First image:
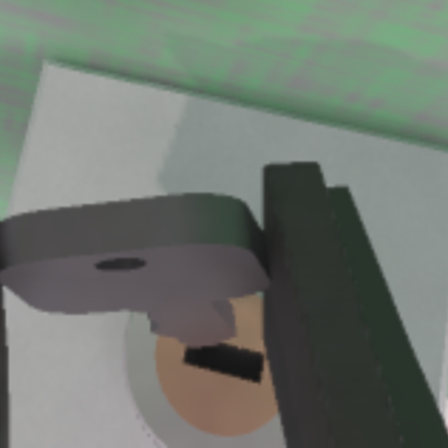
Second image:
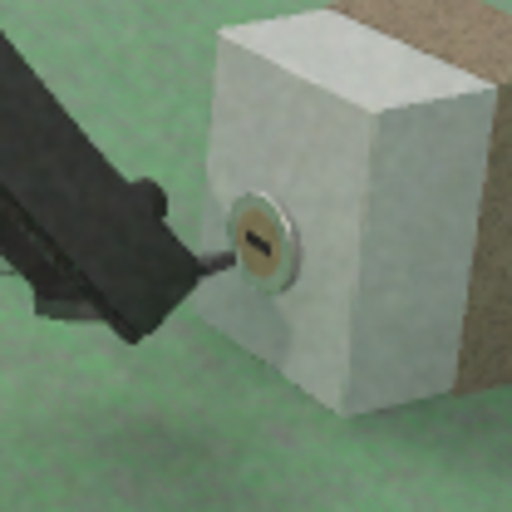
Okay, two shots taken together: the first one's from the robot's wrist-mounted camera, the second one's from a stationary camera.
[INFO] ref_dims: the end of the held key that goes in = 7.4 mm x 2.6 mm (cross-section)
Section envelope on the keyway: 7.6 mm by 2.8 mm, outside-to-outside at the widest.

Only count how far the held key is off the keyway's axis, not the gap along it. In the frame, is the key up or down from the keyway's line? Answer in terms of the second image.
It's down from the line in the frame.
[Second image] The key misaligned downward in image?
Yes
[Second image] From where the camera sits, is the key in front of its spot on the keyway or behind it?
in front
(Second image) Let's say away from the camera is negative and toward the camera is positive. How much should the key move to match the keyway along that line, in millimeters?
-1.4 mm
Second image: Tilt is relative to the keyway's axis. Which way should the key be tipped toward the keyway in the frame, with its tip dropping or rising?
dropping
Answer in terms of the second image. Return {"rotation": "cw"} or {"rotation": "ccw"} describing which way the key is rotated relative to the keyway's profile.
{"rotation": "ccw"}
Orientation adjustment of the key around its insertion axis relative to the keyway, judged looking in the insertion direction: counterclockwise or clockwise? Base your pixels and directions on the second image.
clockwise
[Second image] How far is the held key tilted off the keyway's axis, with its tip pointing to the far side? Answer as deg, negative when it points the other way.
6.3
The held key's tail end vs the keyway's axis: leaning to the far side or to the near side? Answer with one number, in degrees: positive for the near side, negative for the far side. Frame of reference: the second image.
6.3
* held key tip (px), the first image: x=201, y=331
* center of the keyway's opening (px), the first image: x=224, y=358
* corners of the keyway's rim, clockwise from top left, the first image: x=188, y=333, x=265, y=353, x=260, y=384, x=182, y=363
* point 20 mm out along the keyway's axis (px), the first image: x=216, y=323
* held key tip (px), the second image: x=231, y=258
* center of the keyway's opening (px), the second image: x=258, y=242
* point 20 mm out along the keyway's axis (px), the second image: x=166, y=262
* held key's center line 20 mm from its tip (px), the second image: x=146, y=283
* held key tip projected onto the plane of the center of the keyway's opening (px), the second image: x=264, y=251
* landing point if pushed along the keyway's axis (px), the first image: x=204, y=343
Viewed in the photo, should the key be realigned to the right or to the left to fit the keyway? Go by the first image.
Right
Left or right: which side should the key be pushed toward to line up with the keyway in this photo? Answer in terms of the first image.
right
